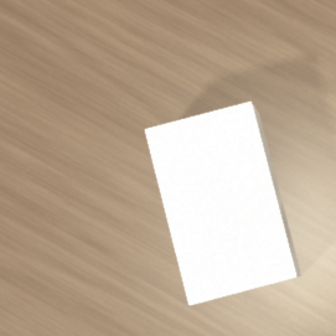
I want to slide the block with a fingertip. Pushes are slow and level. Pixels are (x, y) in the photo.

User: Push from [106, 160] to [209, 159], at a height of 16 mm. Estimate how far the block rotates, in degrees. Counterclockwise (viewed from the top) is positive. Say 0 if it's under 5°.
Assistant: -24
